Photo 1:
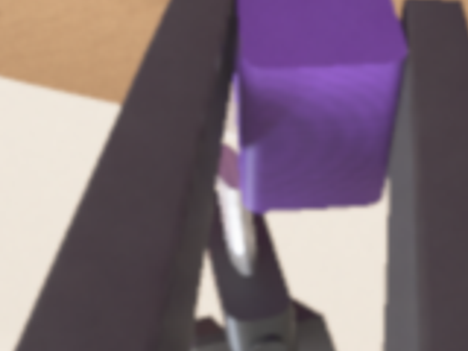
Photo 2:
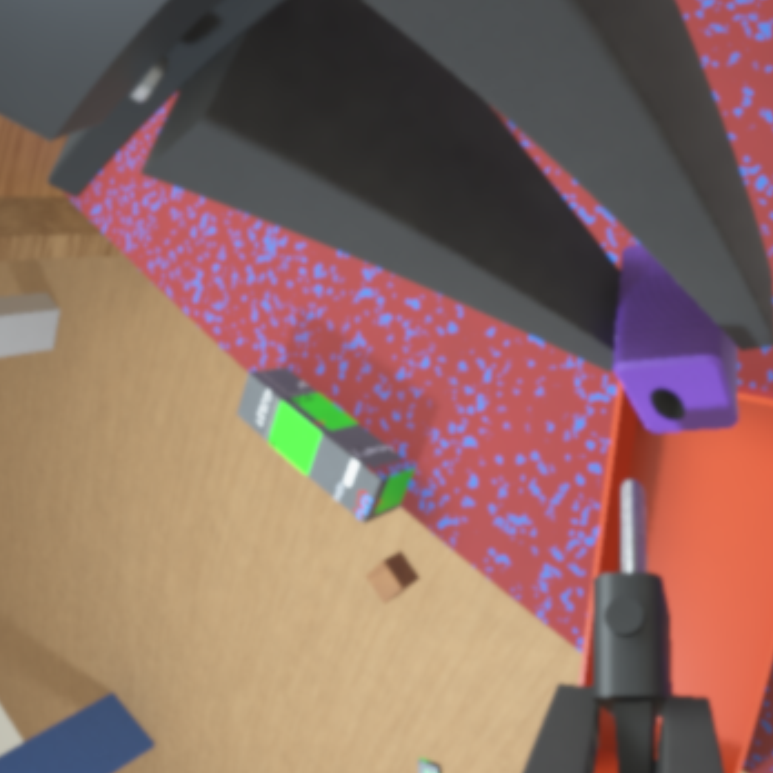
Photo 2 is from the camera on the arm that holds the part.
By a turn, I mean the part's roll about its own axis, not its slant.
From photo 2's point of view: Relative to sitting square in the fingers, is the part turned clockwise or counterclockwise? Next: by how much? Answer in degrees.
counterclockwise, 7°
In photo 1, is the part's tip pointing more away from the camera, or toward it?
toward
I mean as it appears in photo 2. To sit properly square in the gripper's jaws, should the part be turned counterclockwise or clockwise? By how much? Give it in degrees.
clockwise, 7°
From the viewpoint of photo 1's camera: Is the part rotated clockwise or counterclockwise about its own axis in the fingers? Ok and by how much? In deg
clockwise, 7°
